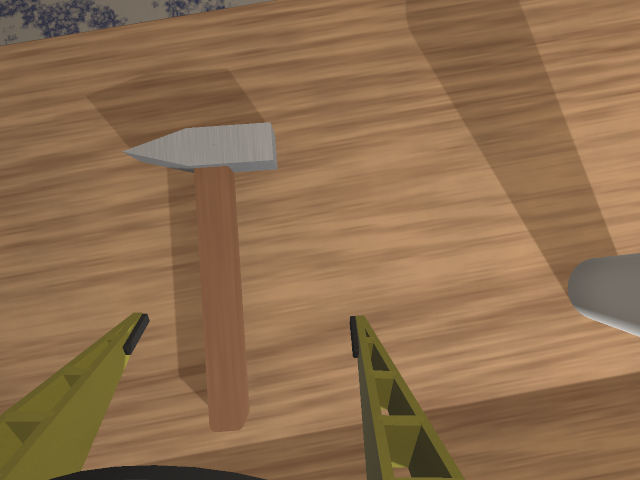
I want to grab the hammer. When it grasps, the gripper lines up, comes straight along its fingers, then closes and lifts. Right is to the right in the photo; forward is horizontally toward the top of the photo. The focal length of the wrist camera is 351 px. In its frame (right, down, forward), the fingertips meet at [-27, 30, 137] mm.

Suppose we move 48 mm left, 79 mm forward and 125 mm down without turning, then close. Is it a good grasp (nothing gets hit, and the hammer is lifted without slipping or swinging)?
Yes
